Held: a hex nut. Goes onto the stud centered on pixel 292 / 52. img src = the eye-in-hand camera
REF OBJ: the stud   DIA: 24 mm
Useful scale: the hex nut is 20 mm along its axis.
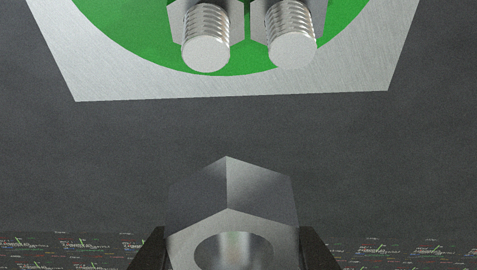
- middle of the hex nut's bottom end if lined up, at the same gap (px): x=317, y=210
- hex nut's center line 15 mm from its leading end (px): x=233, y=240
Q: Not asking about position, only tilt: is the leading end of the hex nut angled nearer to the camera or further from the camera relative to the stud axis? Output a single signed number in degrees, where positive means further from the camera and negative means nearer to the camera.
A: 11
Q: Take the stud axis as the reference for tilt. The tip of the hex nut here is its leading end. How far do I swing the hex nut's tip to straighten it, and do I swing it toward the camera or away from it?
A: 11°, toward the camera
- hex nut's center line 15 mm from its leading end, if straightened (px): x=232, y=245
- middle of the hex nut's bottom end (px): x=232, y=203
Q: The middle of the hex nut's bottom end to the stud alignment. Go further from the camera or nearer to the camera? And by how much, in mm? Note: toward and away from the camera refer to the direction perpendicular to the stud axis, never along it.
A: 9.6 mm further
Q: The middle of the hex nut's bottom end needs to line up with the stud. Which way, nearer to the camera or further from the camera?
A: further
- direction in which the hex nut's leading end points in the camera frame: [-0.03, -0.64, 0.77]
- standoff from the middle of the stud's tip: 84.0 mm
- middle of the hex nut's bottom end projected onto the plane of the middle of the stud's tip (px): x=230, y=42
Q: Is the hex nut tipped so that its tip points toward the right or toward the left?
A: Its tip points toward the left.
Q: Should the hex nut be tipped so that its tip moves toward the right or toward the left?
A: Its tip should move toward the right.
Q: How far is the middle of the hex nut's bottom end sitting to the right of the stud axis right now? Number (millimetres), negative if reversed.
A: -28.7
